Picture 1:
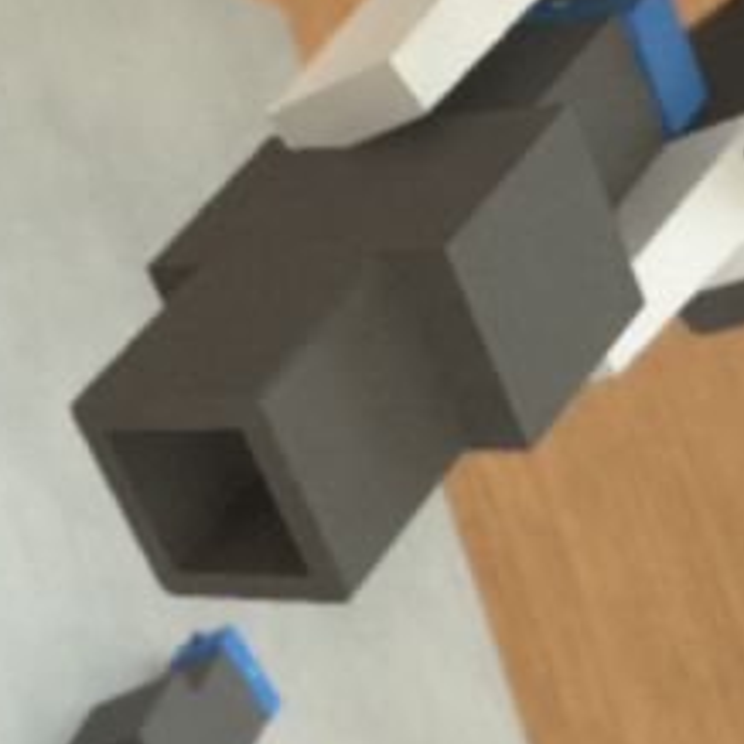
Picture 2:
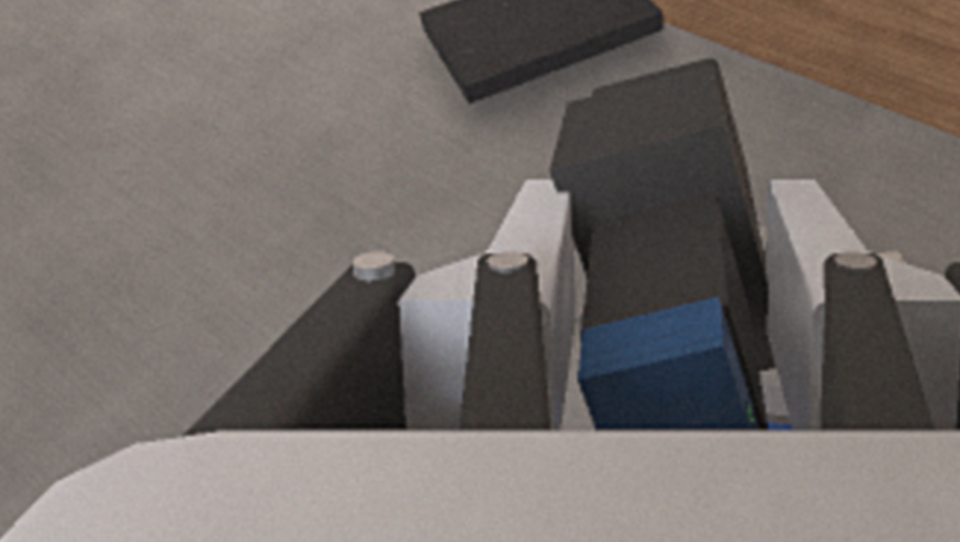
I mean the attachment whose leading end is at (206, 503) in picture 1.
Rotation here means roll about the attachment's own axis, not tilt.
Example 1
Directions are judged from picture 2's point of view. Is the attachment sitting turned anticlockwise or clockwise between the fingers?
anticlockwise
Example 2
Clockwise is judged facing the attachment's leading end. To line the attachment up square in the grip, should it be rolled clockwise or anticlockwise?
anticlockwise
